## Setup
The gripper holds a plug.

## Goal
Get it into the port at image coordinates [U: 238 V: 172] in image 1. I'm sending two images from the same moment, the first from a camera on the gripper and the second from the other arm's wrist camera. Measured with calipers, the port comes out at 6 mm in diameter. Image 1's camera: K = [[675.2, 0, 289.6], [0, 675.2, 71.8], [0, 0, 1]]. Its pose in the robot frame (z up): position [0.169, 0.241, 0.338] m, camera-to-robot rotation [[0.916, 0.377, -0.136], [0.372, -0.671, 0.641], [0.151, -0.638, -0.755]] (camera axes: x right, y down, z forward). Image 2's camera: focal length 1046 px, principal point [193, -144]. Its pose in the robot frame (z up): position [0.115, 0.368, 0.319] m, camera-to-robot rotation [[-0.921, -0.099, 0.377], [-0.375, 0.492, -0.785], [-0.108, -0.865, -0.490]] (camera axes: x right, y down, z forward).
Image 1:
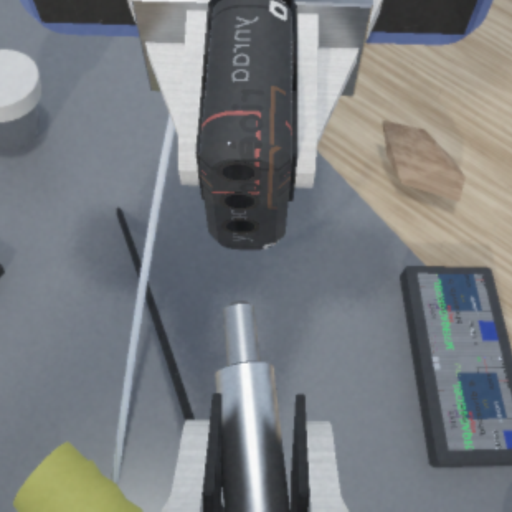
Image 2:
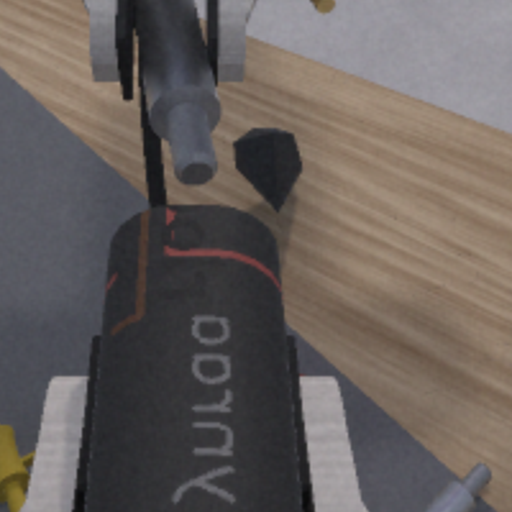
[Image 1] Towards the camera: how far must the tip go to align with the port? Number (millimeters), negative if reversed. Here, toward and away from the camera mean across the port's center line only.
10.3
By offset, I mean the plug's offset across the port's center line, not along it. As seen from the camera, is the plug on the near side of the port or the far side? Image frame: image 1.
far
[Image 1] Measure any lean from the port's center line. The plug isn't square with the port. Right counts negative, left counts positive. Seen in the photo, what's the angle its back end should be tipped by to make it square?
8°
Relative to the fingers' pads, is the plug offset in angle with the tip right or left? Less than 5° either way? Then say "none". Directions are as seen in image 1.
left
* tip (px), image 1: [238, 304]
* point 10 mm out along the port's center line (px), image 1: [235, 224]
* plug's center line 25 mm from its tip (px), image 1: [253, 467]
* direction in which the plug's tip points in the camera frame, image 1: [-0.14, -0.79, 0.59]
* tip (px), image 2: [197, 174]
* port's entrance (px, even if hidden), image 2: [205, 240]
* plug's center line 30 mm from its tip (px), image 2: [168, 30]
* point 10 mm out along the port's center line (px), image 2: [204, 170]
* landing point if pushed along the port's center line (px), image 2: [197, 311]
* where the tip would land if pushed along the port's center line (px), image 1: [243, 198]
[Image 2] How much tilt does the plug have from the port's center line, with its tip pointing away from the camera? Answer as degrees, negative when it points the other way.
1
